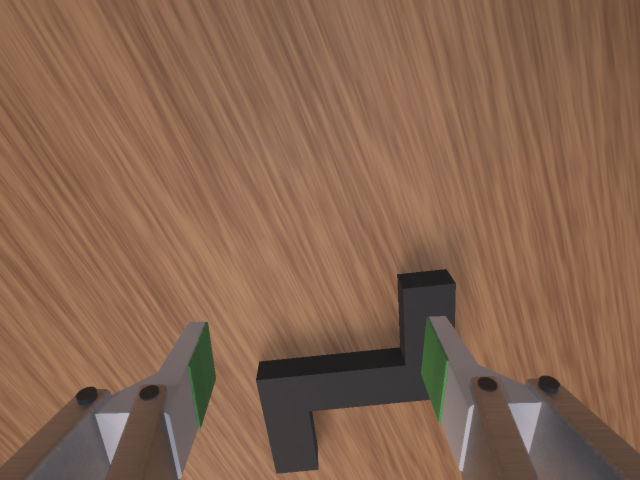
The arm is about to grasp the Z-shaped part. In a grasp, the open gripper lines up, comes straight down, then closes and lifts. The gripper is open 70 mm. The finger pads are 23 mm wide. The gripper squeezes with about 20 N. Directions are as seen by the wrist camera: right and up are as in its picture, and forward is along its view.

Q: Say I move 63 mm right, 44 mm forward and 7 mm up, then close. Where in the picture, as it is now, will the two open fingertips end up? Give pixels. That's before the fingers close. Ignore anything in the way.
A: [382, 306] and [542, 303]

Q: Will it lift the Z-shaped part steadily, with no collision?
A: Yes
